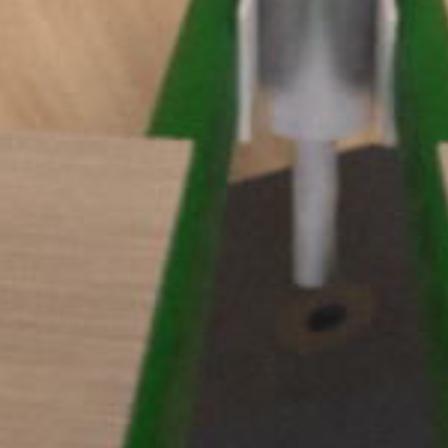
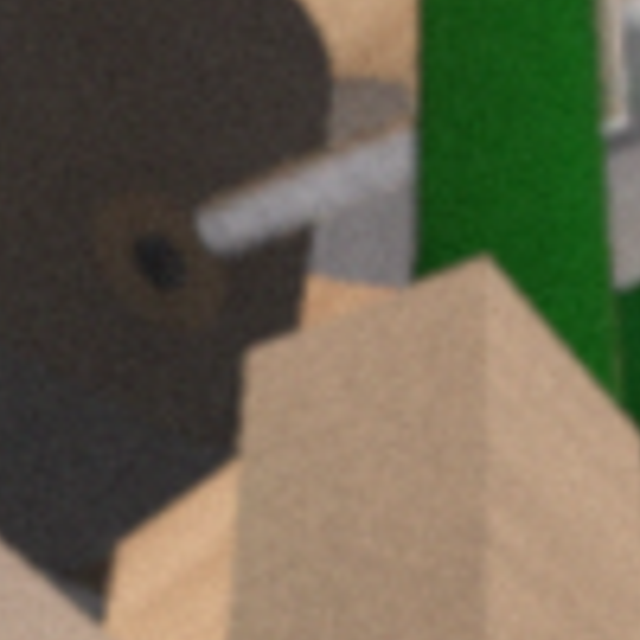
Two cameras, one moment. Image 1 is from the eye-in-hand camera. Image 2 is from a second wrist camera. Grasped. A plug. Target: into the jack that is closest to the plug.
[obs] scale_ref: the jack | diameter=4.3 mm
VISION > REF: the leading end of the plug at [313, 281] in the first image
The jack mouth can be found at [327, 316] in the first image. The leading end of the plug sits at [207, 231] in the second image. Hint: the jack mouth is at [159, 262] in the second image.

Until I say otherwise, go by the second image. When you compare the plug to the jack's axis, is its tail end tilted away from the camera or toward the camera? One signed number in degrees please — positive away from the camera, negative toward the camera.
14

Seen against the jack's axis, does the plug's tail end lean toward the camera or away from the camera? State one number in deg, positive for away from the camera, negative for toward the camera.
14

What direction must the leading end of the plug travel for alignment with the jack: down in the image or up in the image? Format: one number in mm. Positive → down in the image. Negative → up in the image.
0

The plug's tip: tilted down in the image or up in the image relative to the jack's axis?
Up

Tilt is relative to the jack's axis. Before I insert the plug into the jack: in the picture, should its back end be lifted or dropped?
Lifted

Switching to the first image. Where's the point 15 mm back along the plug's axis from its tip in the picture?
[315, 144]

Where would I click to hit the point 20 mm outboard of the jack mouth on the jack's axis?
[251, 157]

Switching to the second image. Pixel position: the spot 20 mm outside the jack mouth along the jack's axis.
[345, 104]

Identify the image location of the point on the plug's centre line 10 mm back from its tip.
[341, 175]

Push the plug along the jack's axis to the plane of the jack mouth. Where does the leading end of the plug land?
[164, 268]

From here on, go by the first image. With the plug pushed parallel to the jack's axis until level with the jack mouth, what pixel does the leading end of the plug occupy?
[331, 317]
